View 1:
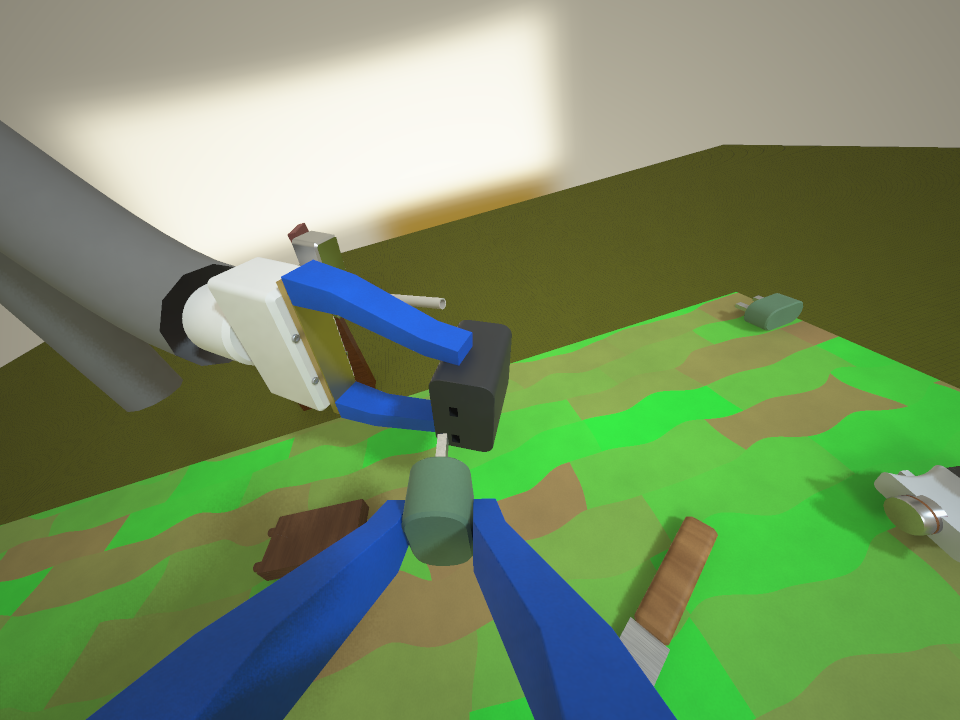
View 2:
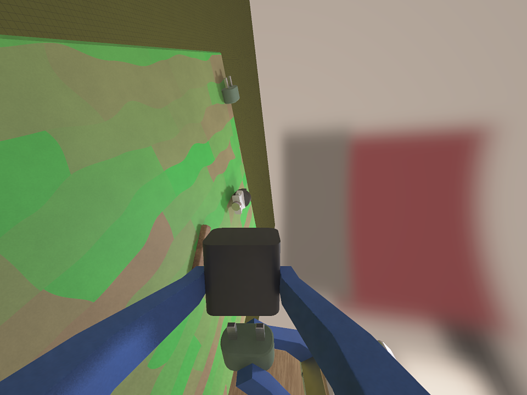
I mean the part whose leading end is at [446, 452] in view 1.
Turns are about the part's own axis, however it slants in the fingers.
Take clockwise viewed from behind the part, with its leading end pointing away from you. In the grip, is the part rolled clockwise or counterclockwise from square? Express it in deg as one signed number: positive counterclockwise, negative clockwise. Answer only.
3.5
